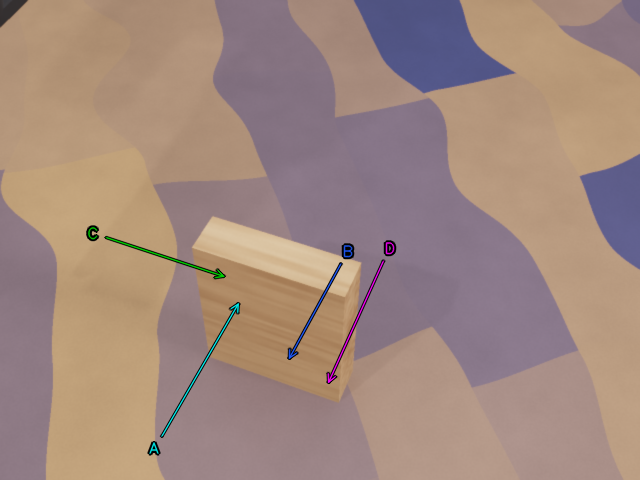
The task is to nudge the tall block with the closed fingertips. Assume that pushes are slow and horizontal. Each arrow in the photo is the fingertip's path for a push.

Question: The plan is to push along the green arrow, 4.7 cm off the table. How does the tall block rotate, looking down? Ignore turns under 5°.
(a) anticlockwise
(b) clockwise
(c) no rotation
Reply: c

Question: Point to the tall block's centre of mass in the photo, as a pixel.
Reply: (278, 313)
